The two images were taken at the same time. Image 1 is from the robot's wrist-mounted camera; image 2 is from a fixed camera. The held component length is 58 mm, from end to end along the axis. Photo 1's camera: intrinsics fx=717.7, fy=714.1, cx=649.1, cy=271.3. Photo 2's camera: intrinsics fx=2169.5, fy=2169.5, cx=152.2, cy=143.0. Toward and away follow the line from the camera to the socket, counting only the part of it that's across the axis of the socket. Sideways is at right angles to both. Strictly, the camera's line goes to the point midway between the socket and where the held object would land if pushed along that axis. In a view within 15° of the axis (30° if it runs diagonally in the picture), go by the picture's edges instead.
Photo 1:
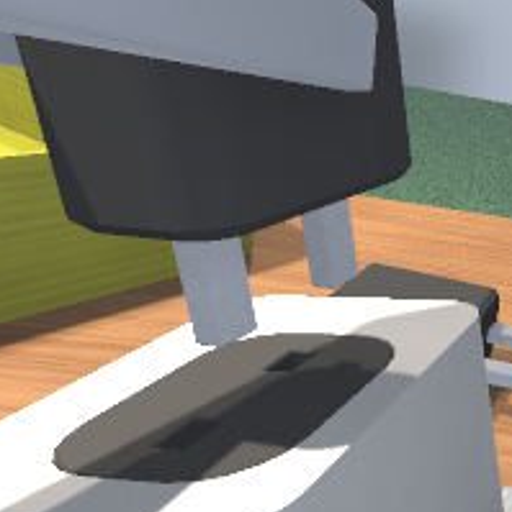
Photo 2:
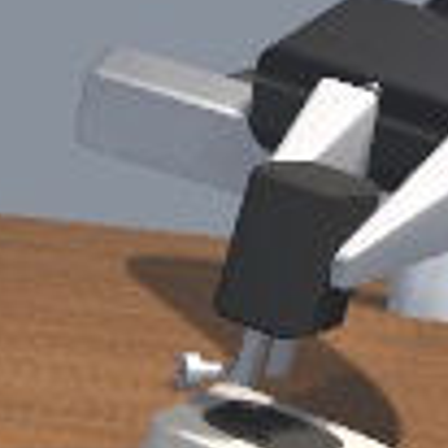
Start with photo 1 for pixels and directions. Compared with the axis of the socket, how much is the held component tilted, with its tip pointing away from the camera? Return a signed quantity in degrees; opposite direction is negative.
1
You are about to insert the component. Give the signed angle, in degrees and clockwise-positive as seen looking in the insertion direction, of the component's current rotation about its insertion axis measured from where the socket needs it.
+5°
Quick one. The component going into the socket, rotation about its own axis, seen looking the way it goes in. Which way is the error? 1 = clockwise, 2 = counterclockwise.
1
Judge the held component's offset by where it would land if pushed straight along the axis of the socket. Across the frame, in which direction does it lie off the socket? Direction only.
right
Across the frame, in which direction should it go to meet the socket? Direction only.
left
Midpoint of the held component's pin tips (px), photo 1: [287, 307]
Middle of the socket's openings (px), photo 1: [245, 392]
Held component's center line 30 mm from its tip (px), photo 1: [249, 101]
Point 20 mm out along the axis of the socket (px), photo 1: [213, 267]
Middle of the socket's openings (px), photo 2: [273, 429]
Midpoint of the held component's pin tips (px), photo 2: [259, 379]
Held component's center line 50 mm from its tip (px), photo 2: [311, 202]
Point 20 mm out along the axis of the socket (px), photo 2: [296, 361]
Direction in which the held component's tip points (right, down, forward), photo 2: [-0.27, 0.95, 0.14]
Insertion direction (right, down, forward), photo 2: [-0.30, 0.94, 0.16]
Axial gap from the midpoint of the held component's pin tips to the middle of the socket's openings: 12 mm
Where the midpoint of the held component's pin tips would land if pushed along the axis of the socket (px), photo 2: [245, 422]
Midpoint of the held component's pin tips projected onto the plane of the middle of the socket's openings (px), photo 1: [304, 382]
